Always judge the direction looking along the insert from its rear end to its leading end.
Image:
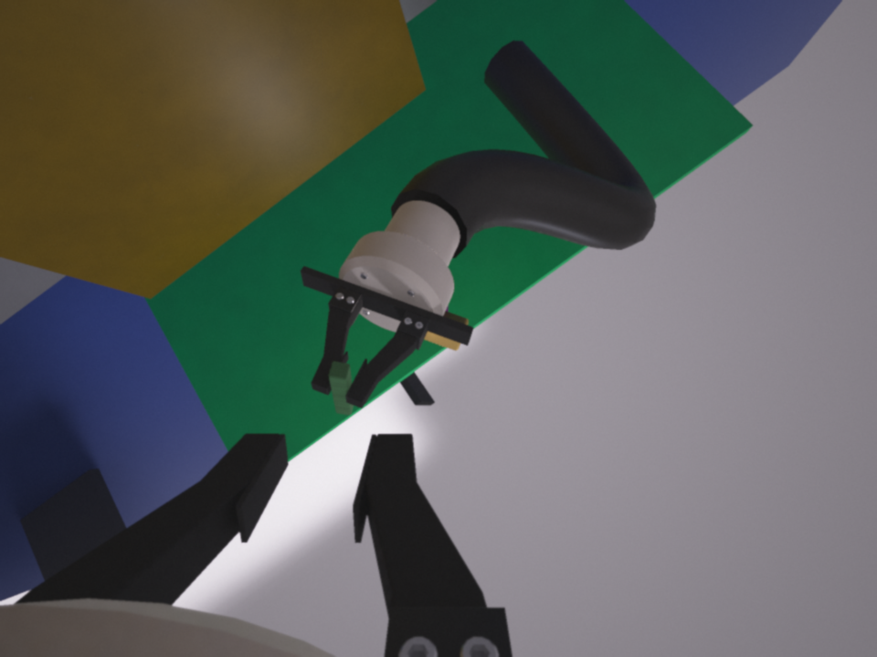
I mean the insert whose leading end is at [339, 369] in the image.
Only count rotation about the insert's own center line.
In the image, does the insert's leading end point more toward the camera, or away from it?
toward
